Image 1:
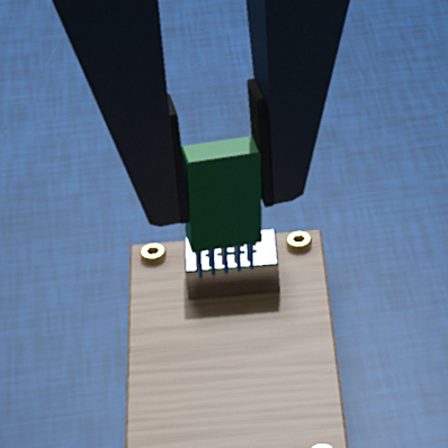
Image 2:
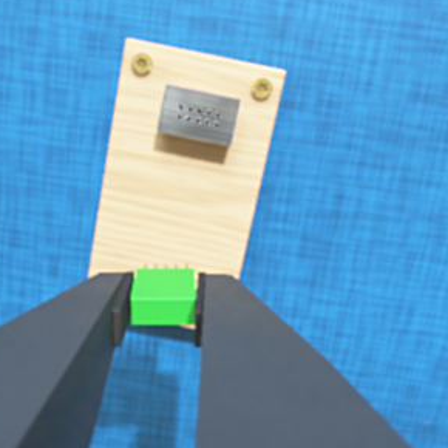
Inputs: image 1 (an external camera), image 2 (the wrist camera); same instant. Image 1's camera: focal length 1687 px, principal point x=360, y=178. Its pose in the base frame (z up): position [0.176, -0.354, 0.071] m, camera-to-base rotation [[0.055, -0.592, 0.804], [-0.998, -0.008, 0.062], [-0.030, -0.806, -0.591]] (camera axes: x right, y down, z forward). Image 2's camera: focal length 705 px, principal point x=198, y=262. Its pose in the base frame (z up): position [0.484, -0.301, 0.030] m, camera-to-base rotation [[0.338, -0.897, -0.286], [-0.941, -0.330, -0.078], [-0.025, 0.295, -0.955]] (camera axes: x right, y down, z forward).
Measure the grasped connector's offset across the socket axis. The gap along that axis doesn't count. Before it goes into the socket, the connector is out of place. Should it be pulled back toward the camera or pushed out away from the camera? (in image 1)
Pushed out
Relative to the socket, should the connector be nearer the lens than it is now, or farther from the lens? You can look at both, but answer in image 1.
Farther
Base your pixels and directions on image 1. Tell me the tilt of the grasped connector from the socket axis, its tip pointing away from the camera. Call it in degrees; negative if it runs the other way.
-0.4
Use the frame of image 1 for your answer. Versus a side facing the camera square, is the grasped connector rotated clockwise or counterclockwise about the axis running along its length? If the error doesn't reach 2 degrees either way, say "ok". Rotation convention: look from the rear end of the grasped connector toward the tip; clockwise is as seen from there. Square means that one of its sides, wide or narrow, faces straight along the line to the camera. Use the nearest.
counterclockwise
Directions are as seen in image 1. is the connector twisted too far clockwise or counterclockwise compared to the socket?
counterclockwise
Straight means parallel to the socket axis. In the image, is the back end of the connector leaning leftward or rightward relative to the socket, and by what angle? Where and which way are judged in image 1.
Rightward, 2.8°
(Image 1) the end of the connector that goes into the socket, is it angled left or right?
left
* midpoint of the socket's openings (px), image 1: x=230, y=249
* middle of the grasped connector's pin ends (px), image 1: x=224, y=268
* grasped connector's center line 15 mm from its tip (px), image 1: x=222, y=206
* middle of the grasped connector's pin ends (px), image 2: x=166, y=270
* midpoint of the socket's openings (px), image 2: x=198, y=115
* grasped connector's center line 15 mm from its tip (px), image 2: x=164, y=290
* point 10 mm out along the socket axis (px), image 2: x=197, y=119
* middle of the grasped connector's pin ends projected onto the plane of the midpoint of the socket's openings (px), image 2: x=172, y=244
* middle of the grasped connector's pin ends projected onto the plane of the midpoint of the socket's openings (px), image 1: x=234, y=360
